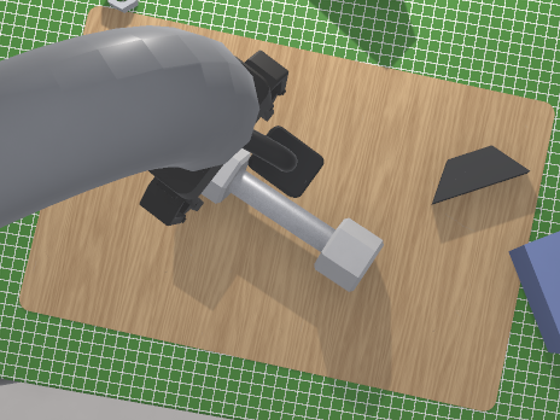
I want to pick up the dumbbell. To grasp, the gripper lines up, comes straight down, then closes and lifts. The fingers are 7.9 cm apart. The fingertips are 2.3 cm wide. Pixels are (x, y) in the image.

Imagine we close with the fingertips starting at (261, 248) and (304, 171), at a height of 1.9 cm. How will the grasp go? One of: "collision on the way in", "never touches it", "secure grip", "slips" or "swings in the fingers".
secure grip
